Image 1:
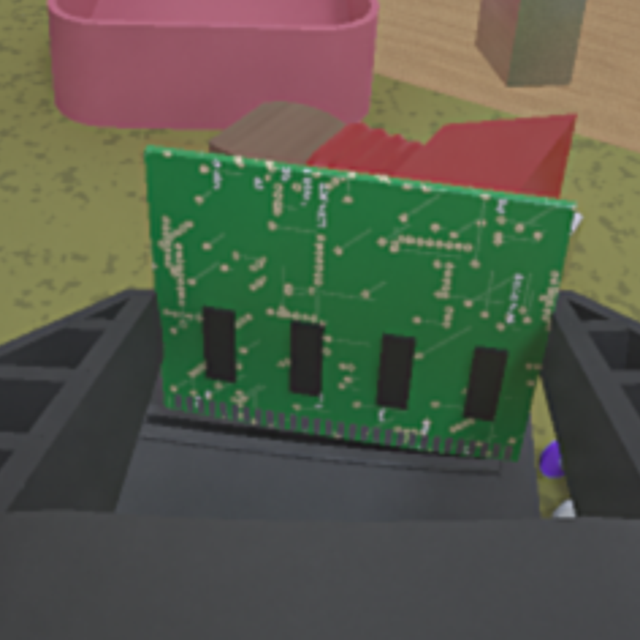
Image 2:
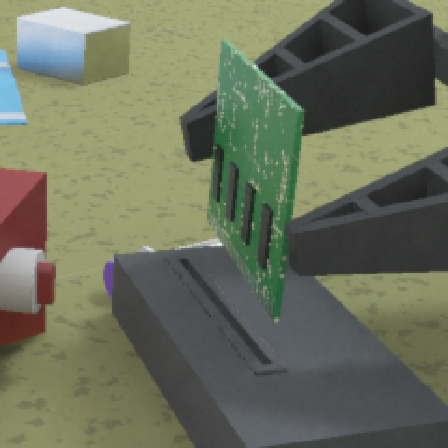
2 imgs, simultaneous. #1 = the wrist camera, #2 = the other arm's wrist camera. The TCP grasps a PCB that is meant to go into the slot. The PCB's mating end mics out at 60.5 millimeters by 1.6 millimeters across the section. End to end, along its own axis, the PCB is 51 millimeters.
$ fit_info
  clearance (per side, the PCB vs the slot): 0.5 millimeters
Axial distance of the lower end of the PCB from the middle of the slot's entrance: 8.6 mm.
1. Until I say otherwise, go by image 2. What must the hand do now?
Turn the PCB 5° anticlockwise, as seen from its top. Shift the PCB 4.0 mm to the left and 6.4 mm nearer to the camera. Then push it straight in.
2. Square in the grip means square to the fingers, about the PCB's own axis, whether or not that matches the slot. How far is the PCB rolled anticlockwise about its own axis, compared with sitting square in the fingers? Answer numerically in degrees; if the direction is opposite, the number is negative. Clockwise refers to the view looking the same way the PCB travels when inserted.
-8
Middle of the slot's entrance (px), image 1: (314, 439)
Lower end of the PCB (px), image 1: (339, 434)
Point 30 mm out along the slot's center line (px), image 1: (323, 311)
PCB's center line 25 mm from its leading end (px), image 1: (346, 322)
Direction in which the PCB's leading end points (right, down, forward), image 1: [-0.07, 0.85, 0.52]
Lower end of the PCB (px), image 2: (240, 267)
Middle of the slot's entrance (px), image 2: (221, 306)
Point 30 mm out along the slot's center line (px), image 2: (230, 196)
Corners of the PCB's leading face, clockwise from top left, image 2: (207, 222), (213, 222), (278, 320), (271, 320)
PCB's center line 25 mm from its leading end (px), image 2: (249, 176)
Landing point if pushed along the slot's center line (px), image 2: (237, 297)
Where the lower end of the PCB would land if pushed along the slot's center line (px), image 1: (336, 467)
